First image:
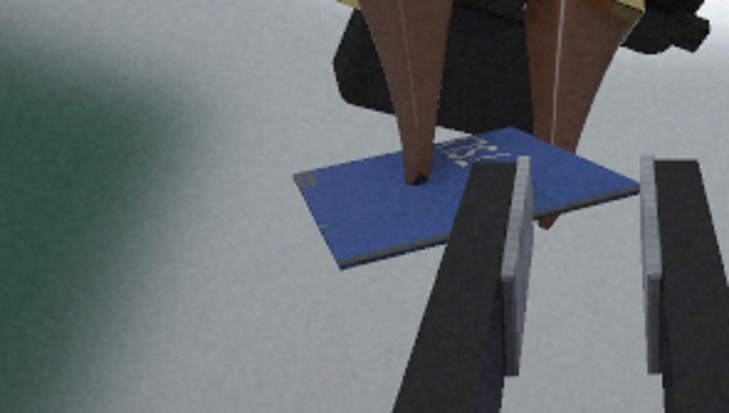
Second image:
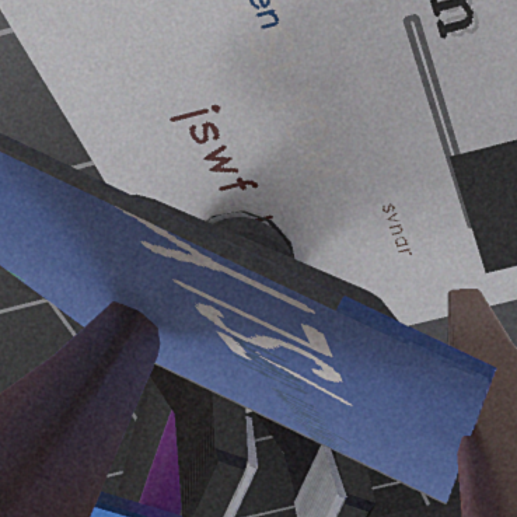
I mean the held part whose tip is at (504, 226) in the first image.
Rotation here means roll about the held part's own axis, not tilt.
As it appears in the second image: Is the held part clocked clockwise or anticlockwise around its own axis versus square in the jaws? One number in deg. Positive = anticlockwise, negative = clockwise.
-28
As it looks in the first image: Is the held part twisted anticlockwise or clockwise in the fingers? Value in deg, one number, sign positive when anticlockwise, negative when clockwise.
28
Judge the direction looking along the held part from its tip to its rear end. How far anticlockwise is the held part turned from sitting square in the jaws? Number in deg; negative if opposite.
28
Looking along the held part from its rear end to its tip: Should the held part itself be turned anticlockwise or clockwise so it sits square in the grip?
Anticlockwise
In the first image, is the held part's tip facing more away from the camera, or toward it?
Toward
